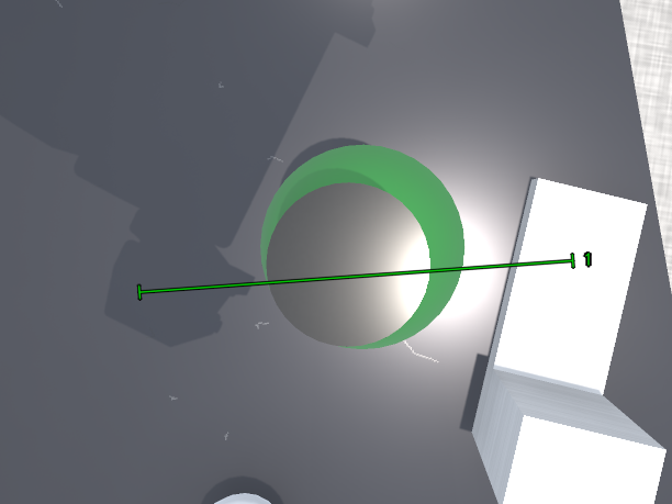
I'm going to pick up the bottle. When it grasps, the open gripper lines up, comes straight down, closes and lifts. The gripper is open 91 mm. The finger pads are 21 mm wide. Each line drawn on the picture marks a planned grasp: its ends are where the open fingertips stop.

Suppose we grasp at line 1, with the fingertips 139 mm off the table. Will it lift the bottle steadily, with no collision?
Yes.
